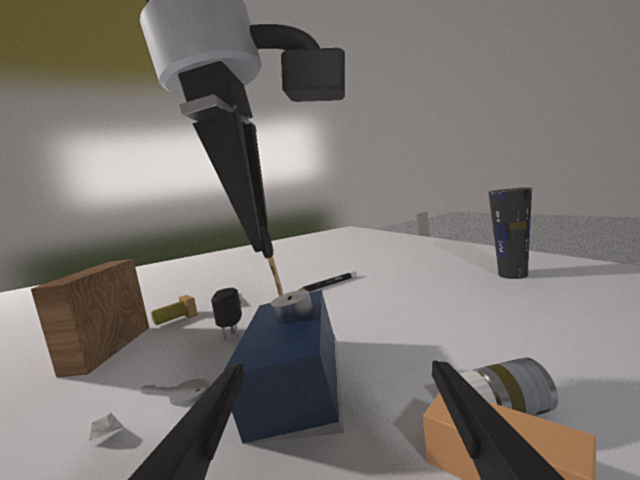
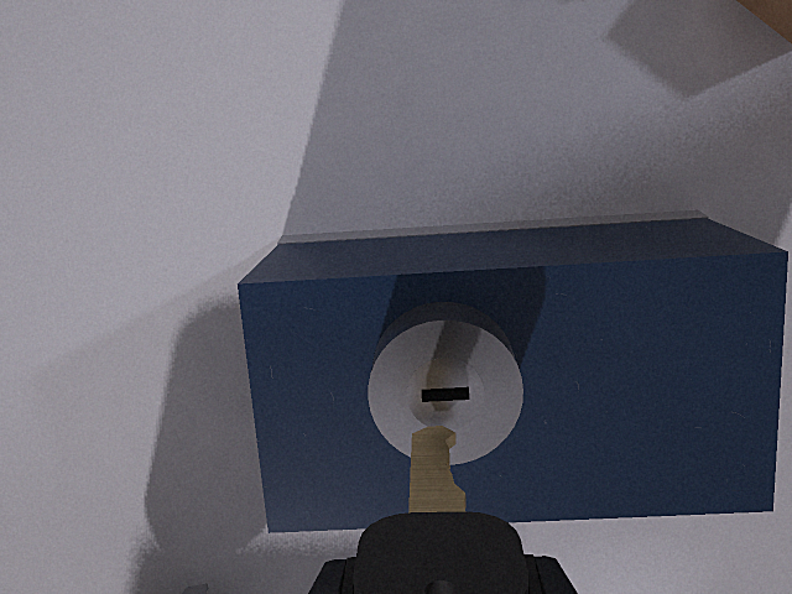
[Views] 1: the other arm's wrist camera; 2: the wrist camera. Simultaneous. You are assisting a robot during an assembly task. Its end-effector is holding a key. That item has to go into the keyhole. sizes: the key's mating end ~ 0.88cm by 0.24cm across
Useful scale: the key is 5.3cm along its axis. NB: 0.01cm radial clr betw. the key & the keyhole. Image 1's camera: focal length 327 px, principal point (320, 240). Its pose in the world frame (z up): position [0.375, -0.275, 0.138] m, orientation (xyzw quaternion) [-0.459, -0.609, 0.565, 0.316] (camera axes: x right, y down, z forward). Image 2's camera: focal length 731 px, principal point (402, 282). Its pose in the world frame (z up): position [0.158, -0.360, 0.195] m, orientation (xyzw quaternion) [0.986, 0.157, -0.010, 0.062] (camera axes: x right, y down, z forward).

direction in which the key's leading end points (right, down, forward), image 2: [0.03, -0.24, 0.97]
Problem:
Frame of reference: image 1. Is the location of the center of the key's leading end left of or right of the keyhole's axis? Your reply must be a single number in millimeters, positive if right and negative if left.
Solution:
-6
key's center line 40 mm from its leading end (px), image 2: (439, 561)
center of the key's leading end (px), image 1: (281, 295)
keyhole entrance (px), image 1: (289, 297)
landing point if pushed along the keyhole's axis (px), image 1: (282, 298)
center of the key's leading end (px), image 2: (435, 431)
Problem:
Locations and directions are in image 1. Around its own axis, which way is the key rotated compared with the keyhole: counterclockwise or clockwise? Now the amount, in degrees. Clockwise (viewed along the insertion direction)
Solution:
clockwise, 2°
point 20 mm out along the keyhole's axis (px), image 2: (448, 441)
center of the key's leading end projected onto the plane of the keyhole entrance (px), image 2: (435, 424)
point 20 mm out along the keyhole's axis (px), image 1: (282, 272)
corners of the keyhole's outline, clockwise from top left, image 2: (421, 389), (469, 386), (469, 399), (421, 402)
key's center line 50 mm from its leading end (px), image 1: (262, 231)
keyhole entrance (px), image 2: (445, 394)
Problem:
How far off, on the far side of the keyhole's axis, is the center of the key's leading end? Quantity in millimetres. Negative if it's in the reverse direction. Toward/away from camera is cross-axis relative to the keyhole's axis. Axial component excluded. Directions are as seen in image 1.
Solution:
3
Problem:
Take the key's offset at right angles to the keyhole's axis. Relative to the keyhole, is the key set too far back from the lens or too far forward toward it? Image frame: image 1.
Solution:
Too far back from the lens, 3 mm.
